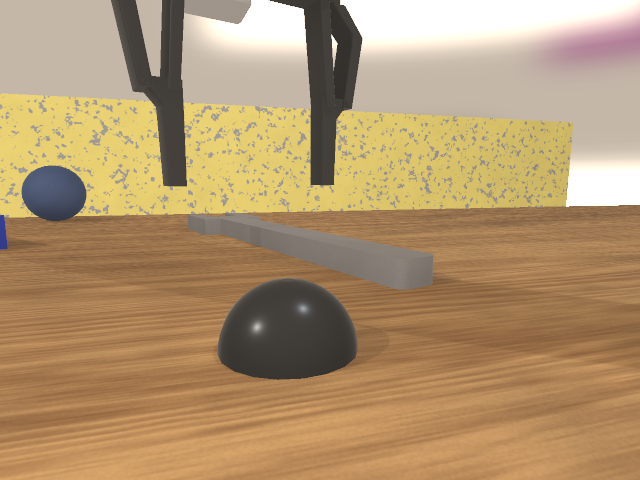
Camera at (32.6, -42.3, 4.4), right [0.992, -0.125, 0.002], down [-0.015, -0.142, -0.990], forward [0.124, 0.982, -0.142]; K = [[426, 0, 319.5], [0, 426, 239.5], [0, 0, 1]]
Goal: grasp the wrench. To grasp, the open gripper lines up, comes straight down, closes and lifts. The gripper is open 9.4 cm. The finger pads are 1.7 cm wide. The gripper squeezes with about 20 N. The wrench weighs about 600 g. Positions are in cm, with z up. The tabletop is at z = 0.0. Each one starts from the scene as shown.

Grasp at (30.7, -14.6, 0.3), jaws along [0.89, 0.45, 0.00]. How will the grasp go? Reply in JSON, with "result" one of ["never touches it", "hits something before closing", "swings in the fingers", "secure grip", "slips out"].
{"result": "secure grip"}

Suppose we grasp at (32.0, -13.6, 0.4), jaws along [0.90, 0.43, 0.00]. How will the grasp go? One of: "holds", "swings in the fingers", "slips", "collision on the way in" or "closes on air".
holds

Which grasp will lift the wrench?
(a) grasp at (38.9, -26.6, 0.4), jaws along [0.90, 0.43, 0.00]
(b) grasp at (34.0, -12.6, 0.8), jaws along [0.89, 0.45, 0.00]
(b)

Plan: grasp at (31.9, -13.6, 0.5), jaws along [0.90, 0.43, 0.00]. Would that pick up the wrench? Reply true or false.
true
